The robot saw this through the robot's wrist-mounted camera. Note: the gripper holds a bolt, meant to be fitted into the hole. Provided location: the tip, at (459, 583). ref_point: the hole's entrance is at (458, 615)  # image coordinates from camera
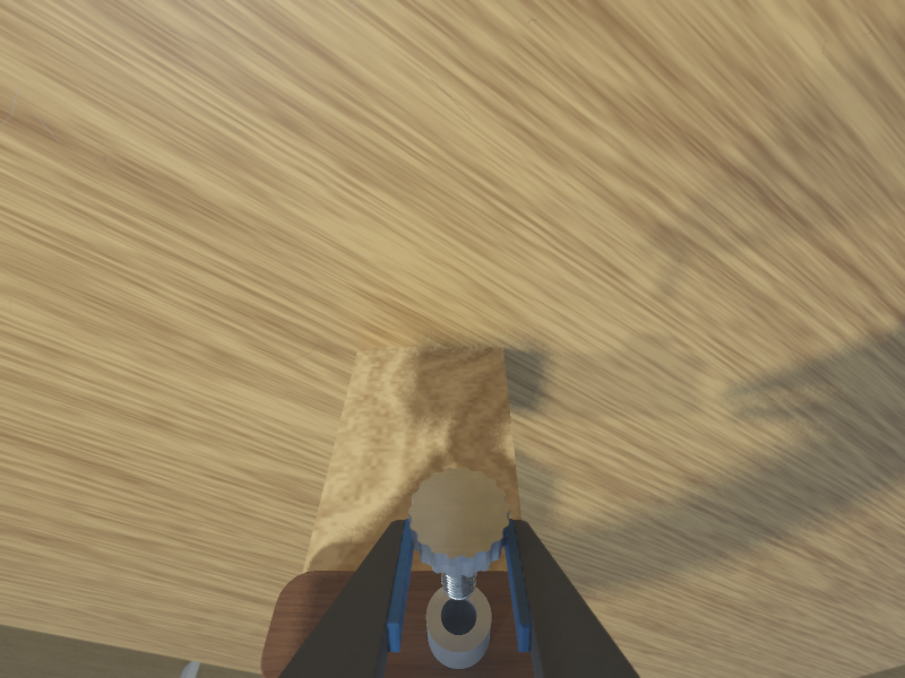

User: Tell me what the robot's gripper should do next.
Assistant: It's lined up and straight, so push it straight in.
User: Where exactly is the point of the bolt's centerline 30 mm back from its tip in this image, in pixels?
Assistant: (459, 512)
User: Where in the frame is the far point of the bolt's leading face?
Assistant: (459, 566)
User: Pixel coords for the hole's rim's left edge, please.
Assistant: (440, 615)
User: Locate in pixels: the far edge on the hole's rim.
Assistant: (458, 596)
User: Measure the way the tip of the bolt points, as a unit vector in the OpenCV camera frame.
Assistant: [0.00, 0.77, 0.64]
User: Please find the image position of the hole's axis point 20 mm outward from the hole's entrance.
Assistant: (458, 579)
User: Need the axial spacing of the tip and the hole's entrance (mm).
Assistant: 18 mm
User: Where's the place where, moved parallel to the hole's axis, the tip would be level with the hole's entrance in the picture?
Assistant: (459, 615)
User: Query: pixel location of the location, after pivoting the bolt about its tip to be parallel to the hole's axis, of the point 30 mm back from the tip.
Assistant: (459, 512)
